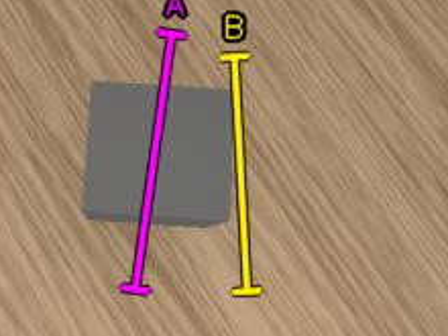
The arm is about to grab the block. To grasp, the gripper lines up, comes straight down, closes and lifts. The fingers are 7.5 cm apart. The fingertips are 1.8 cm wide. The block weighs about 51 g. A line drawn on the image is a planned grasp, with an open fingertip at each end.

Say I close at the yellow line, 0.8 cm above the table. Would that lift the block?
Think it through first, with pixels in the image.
Open fingertips: [234, 56] and [247, 291]
Way in: clear.
The fingers overlap it by 3.4 cm from their tips.
They only catch its edge, so the first finger pushes it aside.
Answer: No
